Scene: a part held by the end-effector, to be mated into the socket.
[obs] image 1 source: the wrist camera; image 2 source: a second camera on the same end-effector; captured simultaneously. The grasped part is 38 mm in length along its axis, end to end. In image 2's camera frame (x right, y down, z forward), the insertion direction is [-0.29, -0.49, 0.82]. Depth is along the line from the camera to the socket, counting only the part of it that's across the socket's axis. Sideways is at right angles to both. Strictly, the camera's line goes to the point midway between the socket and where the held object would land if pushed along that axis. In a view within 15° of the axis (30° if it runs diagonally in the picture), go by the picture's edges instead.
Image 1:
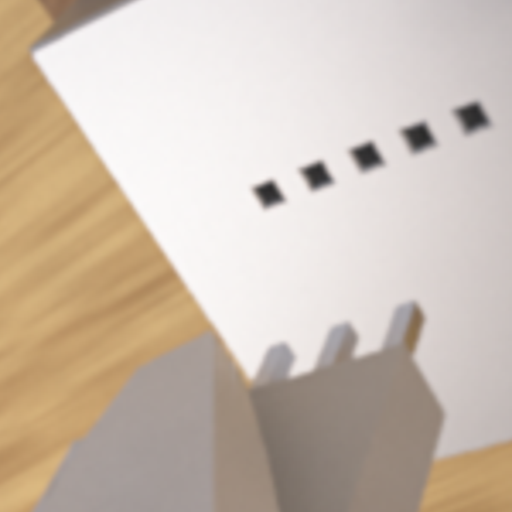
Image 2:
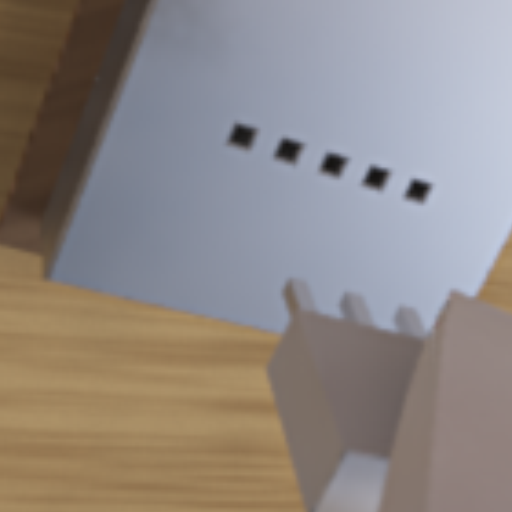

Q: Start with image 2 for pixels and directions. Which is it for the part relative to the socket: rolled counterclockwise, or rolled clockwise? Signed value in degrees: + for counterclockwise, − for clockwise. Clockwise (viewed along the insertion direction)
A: 0
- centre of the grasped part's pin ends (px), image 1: [282, 351]
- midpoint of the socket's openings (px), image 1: [366, 157]
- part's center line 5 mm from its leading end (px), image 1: [270, 379]
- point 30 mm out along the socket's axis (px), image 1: [313, 282]
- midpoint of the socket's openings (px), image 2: [333, 165]
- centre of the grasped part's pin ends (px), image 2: [403, 314]
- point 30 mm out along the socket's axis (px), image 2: [379, 259]
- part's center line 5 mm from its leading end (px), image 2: [414, 335]
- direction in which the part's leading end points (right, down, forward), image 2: [-0.29, -0.49, 0.82]
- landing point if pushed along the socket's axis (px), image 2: [332, 165]
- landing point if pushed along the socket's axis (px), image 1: [367, 156]
